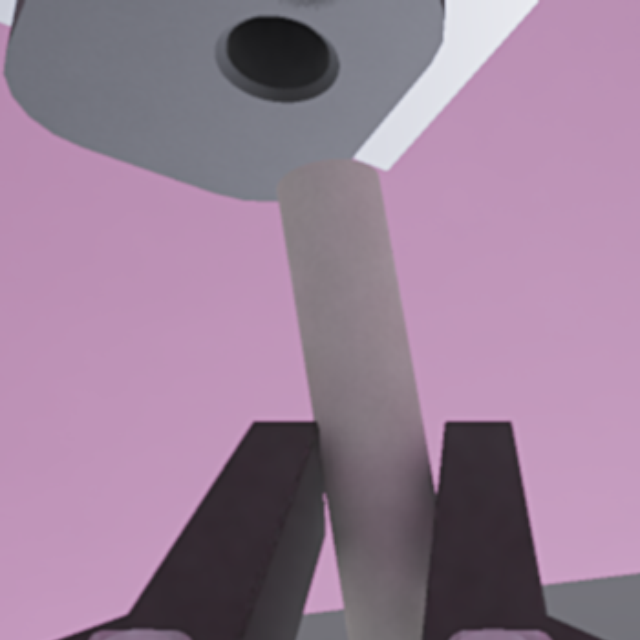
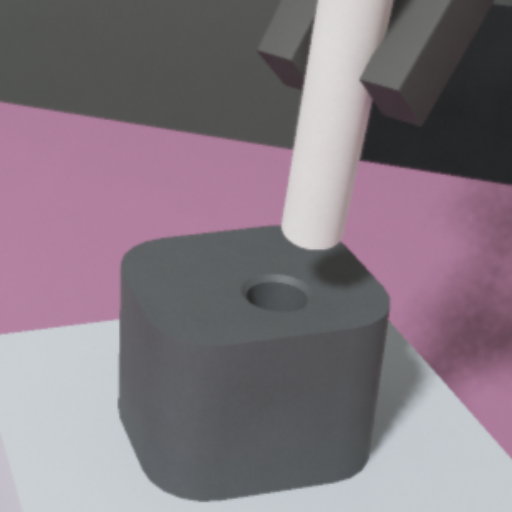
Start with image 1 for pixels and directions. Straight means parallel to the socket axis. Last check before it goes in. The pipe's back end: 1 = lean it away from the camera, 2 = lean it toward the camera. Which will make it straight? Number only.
2
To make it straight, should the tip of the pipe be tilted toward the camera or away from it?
The tip should be tilted 8.7° away from the camera.
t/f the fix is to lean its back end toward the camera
true
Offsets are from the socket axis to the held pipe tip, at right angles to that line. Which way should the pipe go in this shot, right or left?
It should go left.
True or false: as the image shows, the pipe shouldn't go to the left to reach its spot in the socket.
False
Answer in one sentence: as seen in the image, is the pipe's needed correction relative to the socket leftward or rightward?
Its needed correction is leftward.
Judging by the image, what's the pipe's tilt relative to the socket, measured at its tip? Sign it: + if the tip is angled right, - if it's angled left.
-12.4°
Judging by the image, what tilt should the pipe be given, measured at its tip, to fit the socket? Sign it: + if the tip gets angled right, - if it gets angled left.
12.4°
